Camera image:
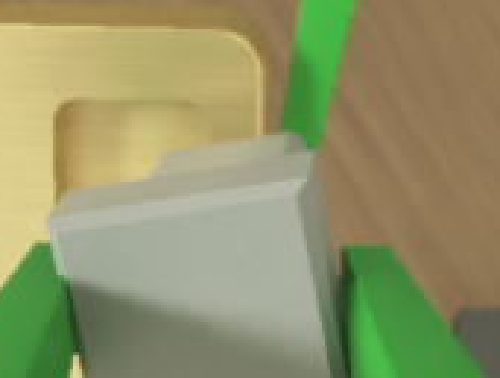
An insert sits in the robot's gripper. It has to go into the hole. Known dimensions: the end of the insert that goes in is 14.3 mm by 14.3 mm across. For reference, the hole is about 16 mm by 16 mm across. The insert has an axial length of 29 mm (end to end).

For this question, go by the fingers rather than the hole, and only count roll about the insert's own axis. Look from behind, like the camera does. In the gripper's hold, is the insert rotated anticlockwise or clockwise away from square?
It's rotated anticlockwise by 12 degrees.
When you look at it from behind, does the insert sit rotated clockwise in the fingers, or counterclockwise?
counterclockwise
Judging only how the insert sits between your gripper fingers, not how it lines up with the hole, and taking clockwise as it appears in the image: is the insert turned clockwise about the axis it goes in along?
No
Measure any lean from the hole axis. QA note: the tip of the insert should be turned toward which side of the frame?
Left
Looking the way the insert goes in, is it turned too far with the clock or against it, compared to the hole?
Against it
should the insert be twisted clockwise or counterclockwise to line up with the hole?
clockwise
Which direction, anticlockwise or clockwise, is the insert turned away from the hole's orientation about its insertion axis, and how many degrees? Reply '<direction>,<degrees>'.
anticlockwise,12
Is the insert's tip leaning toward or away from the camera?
It's leaning toward the camera.
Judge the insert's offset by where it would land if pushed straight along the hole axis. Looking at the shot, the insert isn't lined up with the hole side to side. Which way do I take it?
Left
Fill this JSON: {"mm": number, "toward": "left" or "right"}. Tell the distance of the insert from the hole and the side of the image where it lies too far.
{"mm": 11, "toward": "right"}
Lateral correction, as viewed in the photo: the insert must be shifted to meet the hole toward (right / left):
Left
